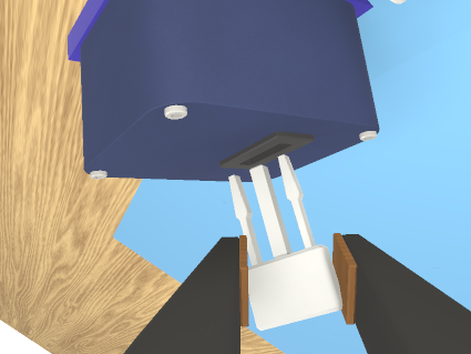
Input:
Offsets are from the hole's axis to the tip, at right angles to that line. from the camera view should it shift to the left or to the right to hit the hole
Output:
to the right
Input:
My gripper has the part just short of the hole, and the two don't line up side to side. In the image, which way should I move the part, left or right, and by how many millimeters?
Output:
Right, 2.4 mm
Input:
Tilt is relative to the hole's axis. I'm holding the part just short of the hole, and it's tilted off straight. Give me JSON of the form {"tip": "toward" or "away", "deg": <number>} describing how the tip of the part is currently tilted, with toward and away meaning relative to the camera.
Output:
{"tip": "away", "deg": 3}
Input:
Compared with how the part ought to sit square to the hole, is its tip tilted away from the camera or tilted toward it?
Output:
Away from the camera
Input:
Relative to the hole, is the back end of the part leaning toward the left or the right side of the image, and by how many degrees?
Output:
Toward the right side, 8 degrees
